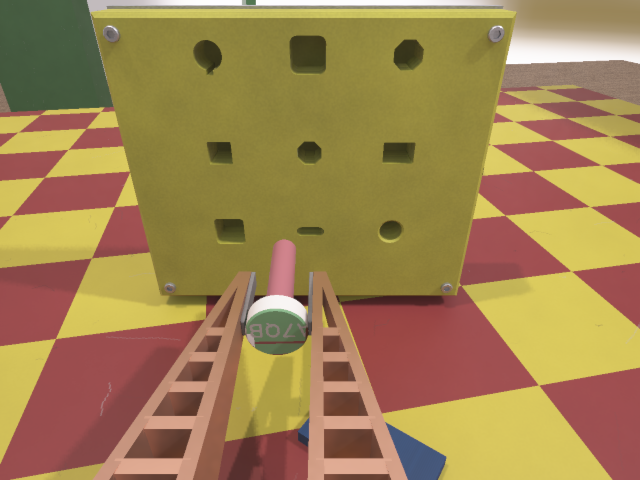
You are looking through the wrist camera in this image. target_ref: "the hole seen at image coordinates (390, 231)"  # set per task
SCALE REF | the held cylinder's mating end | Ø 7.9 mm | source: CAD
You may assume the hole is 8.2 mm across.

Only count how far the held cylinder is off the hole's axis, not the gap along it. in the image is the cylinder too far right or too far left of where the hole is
too far left

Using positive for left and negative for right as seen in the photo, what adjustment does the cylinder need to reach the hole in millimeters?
-38.2 mm
